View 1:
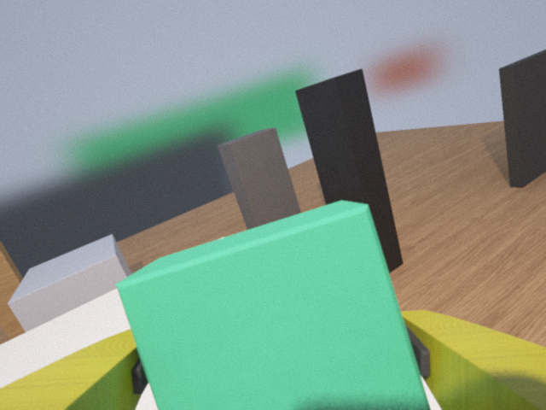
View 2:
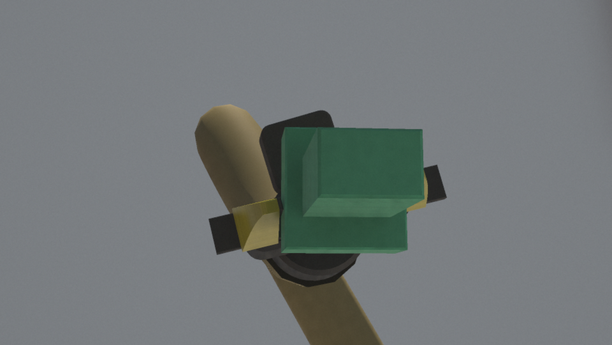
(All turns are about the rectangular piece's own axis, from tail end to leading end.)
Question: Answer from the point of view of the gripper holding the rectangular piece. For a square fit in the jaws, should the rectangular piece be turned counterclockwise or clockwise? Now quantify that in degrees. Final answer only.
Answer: Clockwise, 14°
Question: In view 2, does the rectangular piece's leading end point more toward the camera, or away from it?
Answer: Toward
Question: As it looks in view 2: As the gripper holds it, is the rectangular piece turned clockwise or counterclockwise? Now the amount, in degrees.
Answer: Clockwise, 14°
